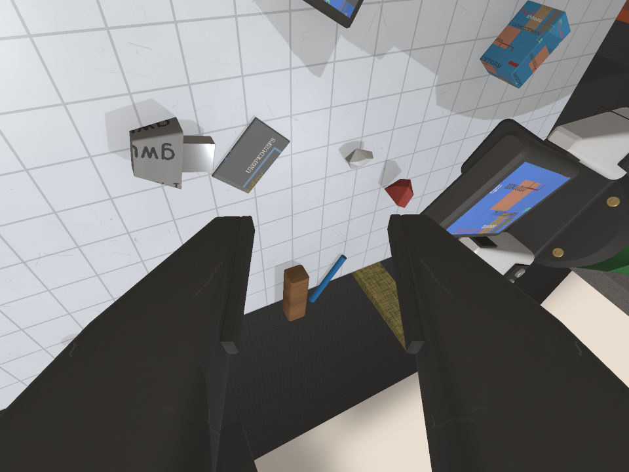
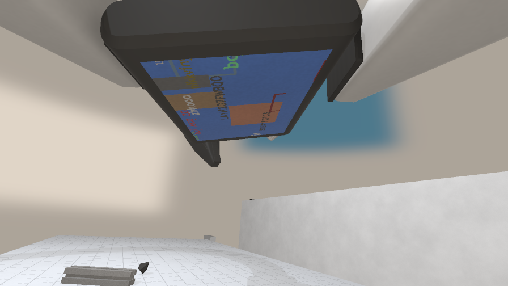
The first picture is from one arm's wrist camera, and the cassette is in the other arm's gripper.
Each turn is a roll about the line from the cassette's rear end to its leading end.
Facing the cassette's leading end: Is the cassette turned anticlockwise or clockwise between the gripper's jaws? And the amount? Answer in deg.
Clockwise, 10°

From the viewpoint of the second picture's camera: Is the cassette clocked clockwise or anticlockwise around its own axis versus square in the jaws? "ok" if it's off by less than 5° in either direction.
Anticlockwise

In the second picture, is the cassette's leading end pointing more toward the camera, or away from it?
Away
